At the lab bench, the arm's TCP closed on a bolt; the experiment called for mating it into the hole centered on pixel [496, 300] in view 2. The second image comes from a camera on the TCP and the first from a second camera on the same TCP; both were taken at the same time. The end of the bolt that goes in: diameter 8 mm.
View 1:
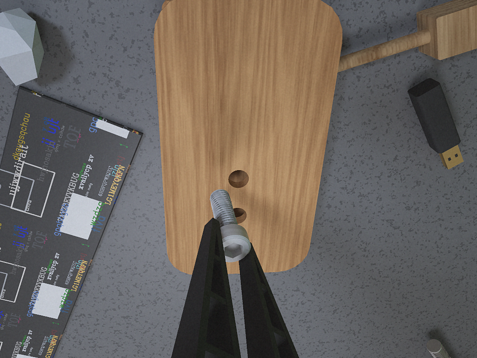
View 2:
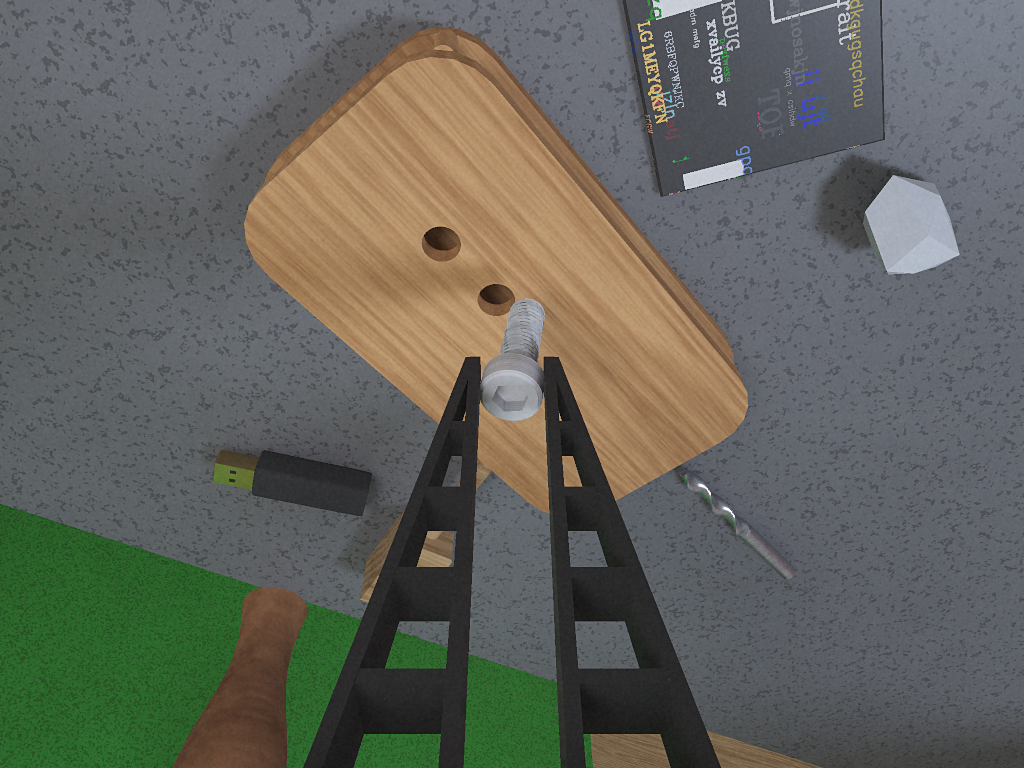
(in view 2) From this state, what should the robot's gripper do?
Tilt the bolt's tail end 7° right, pivoting on its tip. Move the bolt 0.71 cm left and 0.56 cm away from the camera. Then guide it straight in.
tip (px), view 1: (219, 196)
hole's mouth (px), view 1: (238, 179)
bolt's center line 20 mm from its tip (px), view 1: (228, 229)
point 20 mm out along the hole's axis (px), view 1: (243, 204)
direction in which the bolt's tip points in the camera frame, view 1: [-0.19, -0.55, 0.81]
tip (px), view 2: (527, 313)
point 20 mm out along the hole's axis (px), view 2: (494, 348)
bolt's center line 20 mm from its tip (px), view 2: (516, 366)
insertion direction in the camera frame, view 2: [0.00, -0.60, 0.80]
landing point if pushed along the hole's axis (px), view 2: (526, 279)
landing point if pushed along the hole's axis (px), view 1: (217, 178)
